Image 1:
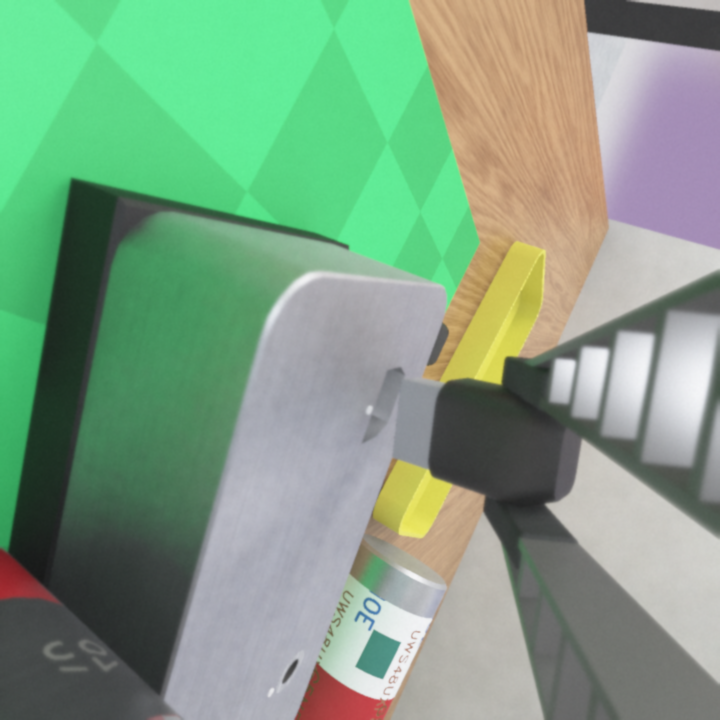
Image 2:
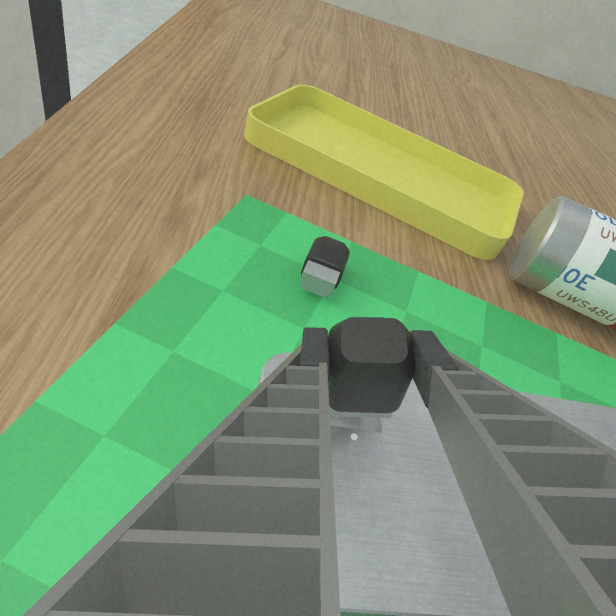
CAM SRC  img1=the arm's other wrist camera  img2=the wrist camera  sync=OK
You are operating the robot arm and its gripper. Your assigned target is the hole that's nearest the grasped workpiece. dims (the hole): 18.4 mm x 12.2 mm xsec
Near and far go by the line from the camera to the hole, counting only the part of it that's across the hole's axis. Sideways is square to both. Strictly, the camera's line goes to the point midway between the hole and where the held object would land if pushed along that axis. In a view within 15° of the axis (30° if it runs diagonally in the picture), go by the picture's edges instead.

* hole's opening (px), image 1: (385, 403)
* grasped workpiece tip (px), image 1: (410, 415)
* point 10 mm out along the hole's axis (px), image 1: (423, 422)
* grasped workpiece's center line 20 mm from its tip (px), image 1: (491, 437)
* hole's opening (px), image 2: (352, 411)
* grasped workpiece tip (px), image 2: (359, 399)
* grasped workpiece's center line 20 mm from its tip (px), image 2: (366, 369)
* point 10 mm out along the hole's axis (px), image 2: (363, 393)
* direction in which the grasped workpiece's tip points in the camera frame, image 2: [0.00, 0.55, 0.83]
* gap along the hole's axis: 6.6 mm
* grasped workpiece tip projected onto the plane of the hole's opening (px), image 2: (352, 410)
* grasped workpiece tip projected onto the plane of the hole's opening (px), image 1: (386, 403)
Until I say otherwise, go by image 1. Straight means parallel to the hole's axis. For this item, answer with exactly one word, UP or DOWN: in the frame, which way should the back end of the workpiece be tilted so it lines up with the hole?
DOWN
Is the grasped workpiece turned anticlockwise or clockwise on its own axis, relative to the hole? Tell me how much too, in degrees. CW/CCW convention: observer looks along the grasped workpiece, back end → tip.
0.0 degrees
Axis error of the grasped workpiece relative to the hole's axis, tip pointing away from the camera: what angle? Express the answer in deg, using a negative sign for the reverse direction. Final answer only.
15.2
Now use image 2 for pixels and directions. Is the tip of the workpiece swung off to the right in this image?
Yes.
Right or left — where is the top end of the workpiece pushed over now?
It is pushed over to the left.
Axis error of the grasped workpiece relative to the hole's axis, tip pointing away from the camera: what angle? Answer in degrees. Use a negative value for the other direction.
16.6
